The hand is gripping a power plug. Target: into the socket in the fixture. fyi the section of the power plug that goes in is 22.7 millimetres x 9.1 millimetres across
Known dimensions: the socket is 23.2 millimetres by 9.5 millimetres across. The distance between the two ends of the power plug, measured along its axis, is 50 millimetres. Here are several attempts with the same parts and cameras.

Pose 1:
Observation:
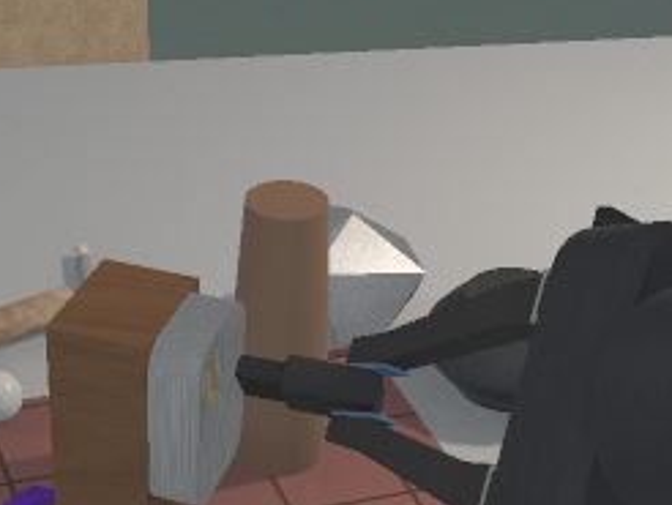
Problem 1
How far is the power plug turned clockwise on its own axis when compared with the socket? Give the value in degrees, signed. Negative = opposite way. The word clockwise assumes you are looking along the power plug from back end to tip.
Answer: -39
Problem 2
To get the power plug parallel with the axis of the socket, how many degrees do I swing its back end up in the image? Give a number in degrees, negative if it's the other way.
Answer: -2
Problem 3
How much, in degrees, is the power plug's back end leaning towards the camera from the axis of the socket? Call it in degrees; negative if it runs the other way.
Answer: -2

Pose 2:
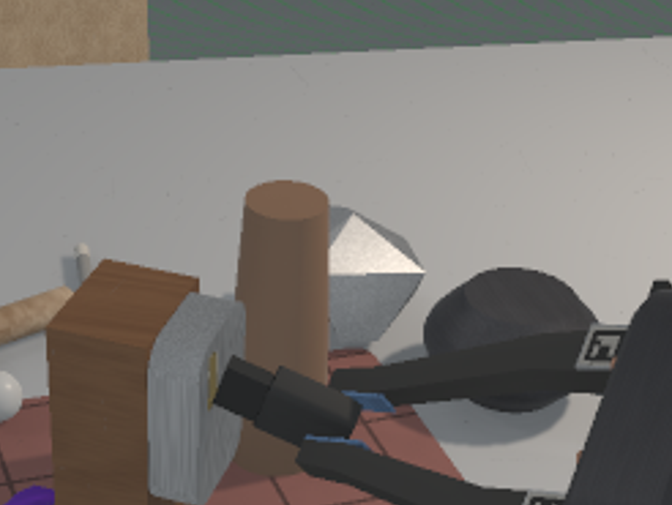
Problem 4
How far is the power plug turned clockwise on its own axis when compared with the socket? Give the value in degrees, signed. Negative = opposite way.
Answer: -14
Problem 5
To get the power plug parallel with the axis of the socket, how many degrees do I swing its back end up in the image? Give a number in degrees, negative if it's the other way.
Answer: 12
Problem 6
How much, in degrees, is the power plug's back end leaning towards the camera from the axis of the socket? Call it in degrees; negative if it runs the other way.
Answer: -14

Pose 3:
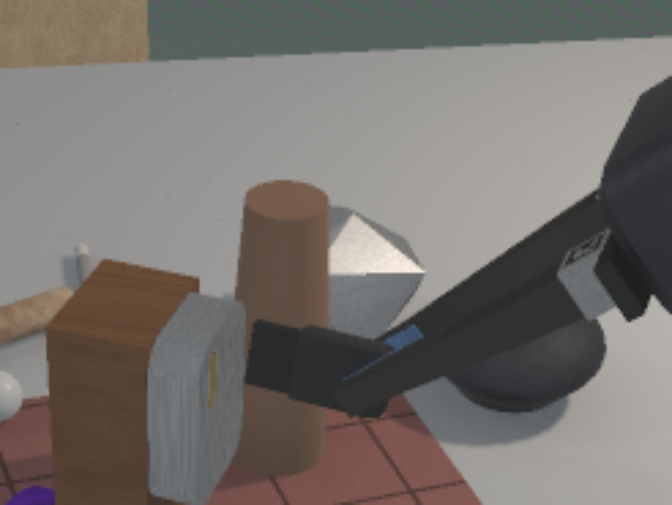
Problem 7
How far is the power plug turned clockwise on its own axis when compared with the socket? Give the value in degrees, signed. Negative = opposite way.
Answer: 17
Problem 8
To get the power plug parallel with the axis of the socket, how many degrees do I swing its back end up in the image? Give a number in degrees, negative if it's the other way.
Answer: 2
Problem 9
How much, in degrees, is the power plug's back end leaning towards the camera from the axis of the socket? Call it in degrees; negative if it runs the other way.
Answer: 1

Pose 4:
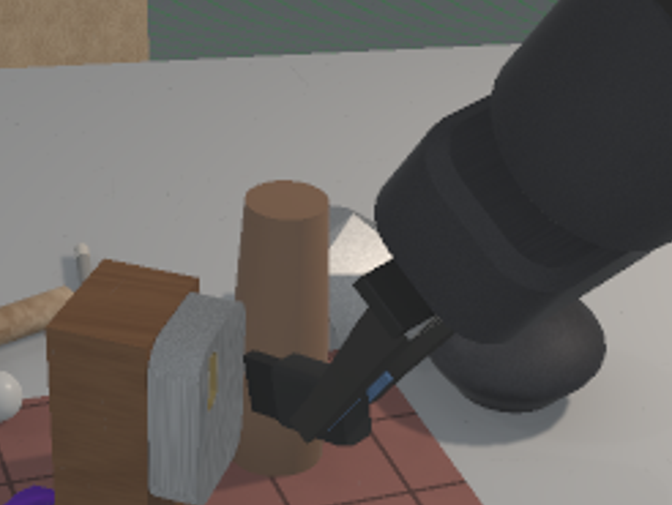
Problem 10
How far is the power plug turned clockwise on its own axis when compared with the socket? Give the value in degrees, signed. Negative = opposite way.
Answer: 0
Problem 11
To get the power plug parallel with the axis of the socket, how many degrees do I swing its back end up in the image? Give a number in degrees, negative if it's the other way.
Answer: 5
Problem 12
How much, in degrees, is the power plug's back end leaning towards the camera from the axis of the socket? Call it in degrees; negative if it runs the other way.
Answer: 29

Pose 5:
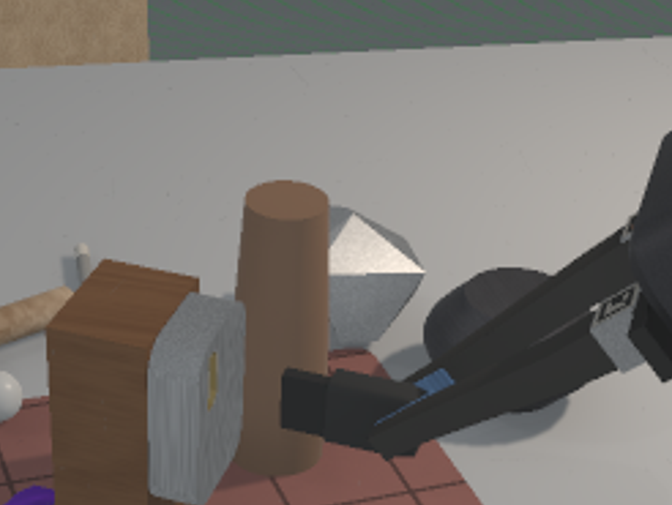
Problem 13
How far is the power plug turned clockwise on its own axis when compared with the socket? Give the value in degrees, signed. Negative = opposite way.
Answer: 0
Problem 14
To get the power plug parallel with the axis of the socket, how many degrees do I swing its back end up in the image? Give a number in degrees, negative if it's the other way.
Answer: 0
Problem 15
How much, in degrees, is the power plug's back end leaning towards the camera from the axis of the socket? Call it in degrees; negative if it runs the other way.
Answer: 0

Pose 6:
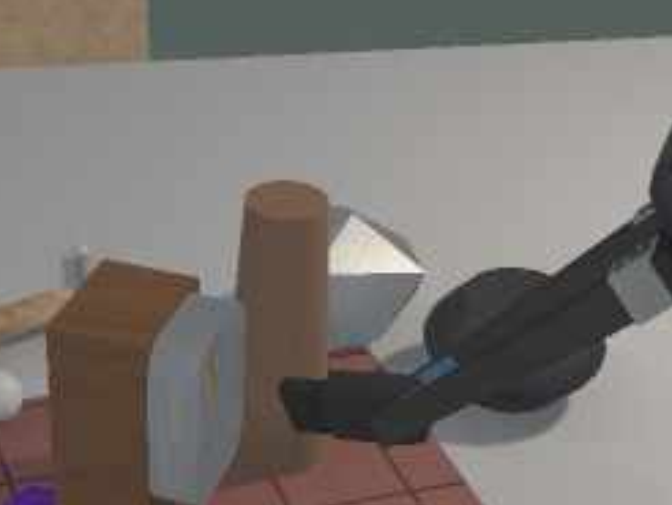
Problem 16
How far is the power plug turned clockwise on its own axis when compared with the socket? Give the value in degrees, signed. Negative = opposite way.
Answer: -17
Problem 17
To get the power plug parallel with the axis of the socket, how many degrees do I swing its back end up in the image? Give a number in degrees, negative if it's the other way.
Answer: -7
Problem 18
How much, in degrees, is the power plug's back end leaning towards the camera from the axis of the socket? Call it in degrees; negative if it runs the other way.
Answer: 12

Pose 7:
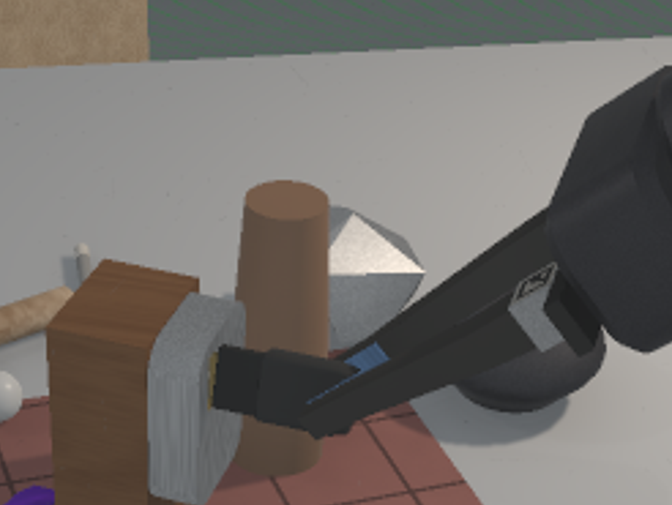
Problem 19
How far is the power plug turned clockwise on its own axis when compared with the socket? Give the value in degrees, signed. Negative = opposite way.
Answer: 19
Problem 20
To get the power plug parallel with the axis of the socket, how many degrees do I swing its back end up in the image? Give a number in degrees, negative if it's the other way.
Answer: -1
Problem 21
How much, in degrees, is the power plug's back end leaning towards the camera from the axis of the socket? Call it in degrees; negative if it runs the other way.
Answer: -1

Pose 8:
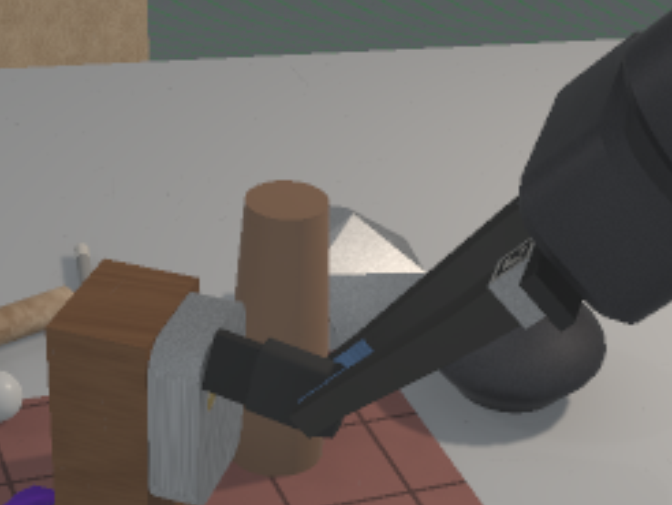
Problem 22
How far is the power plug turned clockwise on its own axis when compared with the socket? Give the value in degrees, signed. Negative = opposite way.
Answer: 9
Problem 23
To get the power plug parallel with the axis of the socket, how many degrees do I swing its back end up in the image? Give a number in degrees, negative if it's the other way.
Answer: 8
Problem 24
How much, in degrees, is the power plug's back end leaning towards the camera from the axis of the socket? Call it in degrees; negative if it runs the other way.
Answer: -4
